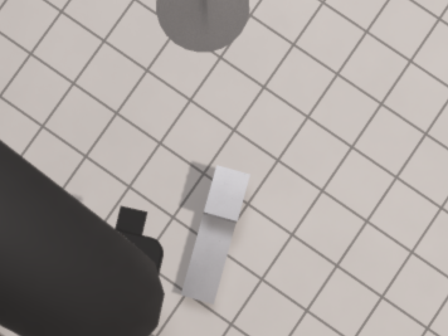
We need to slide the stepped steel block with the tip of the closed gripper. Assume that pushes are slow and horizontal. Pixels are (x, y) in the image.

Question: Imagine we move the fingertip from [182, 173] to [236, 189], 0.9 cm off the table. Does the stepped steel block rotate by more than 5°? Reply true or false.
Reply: true
